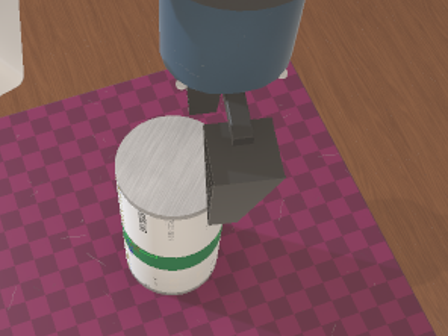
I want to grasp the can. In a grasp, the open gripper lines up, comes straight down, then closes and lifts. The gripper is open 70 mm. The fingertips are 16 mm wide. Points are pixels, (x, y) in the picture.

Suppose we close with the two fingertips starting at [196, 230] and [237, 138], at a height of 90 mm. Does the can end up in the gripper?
No.
